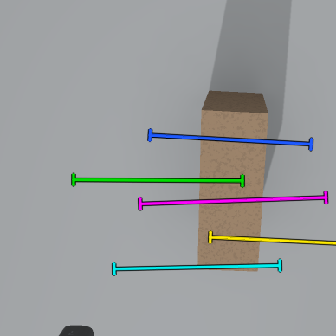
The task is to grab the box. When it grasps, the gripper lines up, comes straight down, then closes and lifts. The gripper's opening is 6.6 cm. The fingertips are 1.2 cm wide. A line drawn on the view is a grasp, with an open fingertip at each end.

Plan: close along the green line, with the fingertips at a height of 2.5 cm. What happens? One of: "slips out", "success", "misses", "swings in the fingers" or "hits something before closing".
hits something before closing
